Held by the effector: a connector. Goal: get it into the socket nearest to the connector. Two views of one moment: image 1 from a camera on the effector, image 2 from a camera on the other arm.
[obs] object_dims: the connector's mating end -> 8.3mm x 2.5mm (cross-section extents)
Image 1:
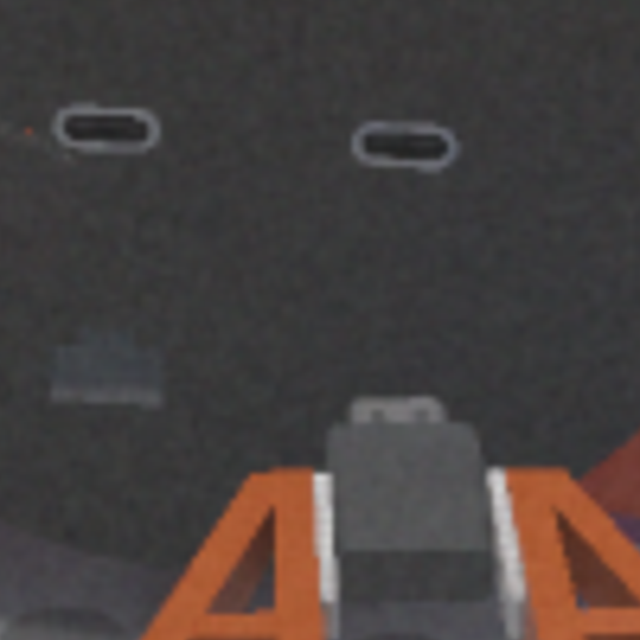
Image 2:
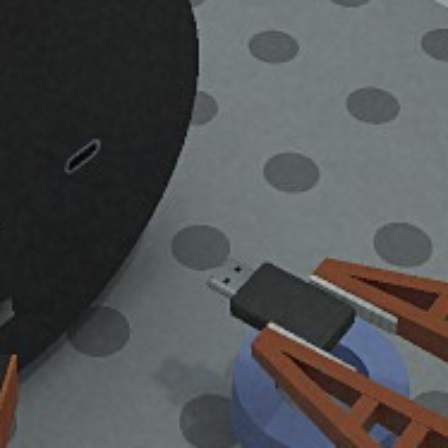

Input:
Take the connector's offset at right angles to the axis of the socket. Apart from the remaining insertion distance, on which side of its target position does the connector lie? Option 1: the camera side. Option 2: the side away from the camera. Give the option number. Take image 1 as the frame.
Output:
2

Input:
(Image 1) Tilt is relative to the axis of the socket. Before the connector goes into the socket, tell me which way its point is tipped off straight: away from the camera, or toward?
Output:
Away

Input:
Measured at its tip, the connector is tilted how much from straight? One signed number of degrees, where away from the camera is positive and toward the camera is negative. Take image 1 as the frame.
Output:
+5°

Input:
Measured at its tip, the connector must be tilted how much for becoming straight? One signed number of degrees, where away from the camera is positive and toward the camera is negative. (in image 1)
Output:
-5°

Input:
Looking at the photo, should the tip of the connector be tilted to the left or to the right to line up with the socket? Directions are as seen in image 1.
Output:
To the right.

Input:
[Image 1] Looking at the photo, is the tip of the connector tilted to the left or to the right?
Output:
To the left.

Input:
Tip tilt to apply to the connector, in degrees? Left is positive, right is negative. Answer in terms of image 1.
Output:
-4°
